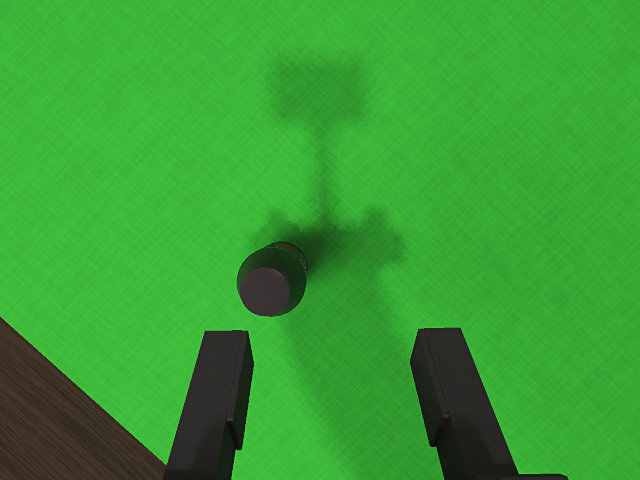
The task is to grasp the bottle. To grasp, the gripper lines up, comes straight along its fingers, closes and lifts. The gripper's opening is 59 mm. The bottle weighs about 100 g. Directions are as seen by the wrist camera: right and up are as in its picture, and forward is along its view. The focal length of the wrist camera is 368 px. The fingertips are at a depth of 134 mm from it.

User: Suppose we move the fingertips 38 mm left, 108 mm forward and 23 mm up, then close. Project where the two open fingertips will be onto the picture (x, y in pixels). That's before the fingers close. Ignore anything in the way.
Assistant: (224, 264) and (314, 264)

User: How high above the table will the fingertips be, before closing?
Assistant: 71 mm

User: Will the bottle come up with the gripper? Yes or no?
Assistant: Yes

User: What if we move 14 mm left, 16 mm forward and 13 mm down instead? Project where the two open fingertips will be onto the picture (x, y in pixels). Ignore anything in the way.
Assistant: (223, 367) and (368, 365)

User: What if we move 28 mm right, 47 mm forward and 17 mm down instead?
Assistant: (327, 353) and (446, 352)

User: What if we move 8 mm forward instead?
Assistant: (255, 341) and (408, 339)
